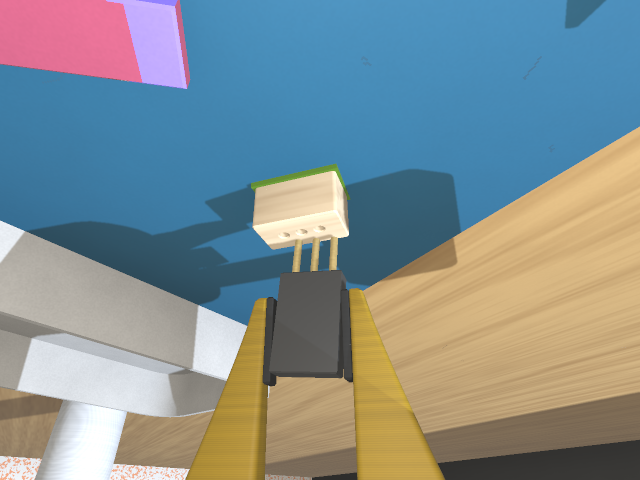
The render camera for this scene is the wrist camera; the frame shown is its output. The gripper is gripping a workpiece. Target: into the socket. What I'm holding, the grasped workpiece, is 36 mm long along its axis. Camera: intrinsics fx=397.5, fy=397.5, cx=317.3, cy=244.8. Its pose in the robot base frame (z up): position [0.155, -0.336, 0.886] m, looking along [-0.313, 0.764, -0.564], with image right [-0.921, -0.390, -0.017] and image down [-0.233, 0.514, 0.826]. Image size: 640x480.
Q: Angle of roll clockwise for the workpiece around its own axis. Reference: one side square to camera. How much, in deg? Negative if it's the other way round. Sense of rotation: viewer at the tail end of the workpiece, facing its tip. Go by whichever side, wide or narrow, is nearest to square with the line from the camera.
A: -18
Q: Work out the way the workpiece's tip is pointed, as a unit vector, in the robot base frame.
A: [0.00, -0.12, -0.99]
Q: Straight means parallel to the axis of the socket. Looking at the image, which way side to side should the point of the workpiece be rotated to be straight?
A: Left
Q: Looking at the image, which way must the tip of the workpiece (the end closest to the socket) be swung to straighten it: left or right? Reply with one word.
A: left
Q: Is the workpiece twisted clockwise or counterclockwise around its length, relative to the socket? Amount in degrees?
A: clockwise, 3°
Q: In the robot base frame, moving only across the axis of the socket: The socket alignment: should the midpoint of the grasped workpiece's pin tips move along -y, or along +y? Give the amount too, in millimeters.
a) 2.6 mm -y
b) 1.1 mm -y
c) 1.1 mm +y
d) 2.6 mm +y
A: b
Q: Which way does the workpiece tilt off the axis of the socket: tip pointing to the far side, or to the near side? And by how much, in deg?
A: near side, 2°
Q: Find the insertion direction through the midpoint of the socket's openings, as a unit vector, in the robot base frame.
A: [0.06, -0.07, -1.00]
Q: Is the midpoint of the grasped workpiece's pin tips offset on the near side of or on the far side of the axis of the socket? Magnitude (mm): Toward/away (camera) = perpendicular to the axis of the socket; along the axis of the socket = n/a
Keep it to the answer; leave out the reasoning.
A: far side, 2.9 mm
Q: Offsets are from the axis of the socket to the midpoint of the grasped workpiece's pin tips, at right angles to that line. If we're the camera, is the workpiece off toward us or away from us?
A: away from us
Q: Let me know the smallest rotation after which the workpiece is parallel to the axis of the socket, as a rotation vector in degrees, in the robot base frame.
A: [3, -3, 0]
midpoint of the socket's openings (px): [301, 232]
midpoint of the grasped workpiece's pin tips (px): [316, 239]
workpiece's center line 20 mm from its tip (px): [311, 309]
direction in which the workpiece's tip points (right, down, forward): [0.07, -0.88, 0.46]
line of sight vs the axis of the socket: 59°
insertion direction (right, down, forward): [-0.01, -0.87, 0.49]
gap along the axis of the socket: 0.6 mm
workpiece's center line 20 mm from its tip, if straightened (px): [317, 308]
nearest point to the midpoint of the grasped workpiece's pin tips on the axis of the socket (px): [301, 234]
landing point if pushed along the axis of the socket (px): [316, 237]
